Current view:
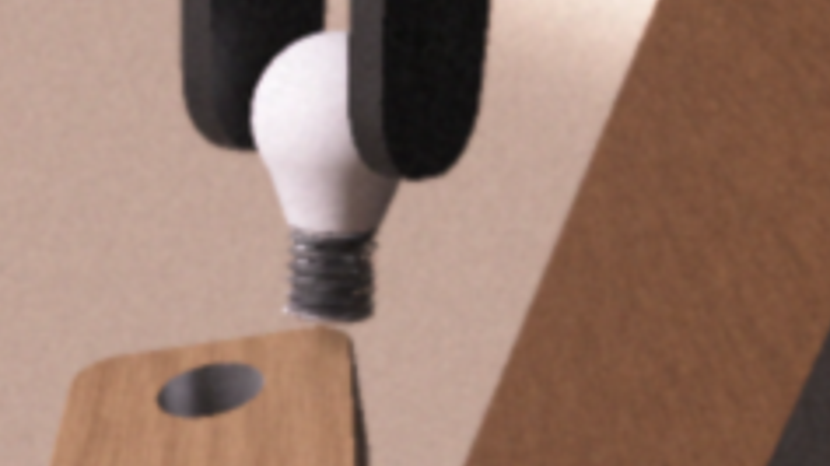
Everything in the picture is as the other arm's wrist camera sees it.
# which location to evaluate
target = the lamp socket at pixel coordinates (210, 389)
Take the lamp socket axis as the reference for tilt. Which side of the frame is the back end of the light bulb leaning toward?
Right

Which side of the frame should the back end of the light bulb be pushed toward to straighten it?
Left

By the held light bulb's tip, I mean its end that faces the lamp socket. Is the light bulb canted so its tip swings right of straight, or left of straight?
Left

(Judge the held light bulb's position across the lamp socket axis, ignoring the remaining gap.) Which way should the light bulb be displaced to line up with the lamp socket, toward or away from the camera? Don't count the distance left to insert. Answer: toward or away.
toward

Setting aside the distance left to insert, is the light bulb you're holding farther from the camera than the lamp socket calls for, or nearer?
Farther

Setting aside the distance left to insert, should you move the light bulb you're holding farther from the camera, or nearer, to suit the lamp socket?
Nearer

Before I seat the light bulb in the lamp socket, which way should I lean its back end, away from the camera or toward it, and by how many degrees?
Toward the camera, by 11.3 degrees.

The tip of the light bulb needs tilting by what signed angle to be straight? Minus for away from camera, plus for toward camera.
-11.3°

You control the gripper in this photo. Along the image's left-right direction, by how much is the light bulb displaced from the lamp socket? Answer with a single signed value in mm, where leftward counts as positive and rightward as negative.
-16 mm
